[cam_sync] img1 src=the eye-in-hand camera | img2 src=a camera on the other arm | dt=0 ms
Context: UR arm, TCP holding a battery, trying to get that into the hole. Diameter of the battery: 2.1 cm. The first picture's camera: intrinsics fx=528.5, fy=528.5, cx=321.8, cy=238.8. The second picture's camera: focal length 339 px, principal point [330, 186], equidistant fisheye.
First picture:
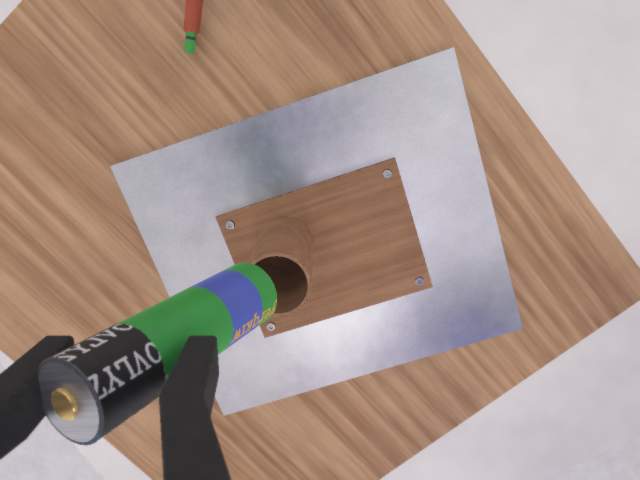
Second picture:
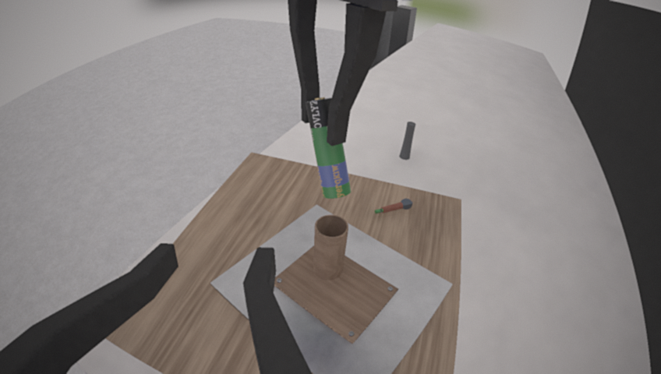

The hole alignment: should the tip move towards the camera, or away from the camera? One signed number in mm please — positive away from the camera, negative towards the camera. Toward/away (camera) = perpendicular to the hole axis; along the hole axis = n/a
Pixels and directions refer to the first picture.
5.2

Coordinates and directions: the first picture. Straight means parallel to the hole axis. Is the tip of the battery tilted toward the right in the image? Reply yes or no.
yes

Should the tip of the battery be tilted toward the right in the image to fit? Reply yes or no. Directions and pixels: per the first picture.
no
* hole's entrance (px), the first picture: [276, 285]
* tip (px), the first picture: [250, 292]
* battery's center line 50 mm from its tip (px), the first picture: [136, 360]
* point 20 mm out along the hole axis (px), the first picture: [272, 307]
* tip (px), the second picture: [337, 194]
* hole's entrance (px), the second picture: [331, 225]
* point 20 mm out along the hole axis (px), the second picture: [333, 206]
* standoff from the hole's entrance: 23.8 mm
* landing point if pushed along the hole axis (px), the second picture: [335, 217]
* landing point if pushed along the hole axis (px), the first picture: [258, 267]
